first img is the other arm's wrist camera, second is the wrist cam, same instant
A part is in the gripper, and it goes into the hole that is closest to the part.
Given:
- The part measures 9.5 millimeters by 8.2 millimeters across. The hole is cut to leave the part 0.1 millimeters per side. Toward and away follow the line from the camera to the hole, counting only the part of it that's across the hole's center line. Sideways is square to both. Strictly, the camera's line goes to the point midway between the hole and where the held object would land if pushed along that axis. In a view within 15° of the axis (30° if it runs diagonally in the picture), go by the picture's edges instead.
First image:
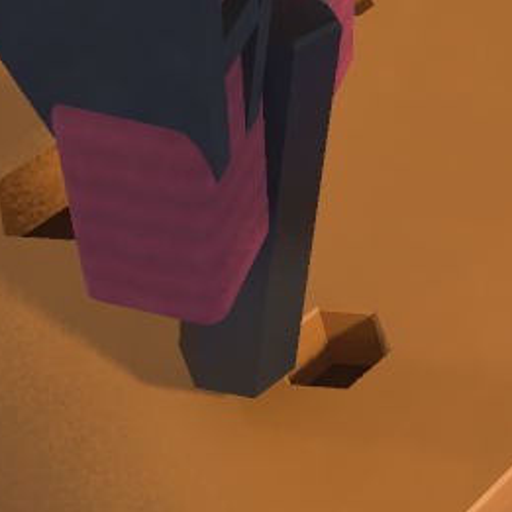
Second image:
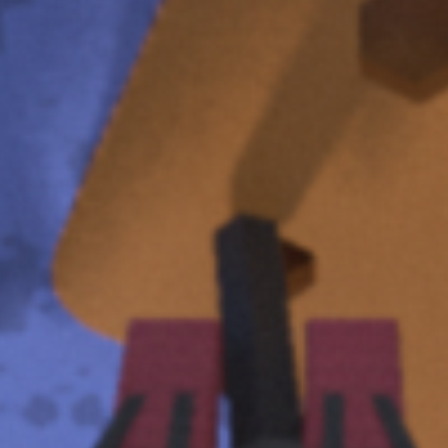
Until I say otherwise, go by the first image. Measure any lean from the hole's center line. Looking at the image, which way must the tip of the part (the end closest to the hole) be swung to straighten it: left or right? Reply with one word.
right
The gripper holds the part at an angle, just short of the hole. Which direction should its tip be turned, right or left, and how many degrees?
Right, 17 degrees
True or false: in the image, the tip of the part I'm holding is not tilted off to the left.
False
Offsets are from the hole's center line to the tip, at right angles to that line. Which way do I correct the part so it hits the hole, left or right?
right
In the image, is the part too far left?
Yes
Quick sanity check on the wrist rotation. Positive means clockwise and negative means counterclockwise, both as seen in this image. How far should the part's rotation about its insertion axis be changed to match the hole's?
6°
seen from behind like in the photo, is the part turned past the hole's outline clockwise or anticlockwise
anticlockwise
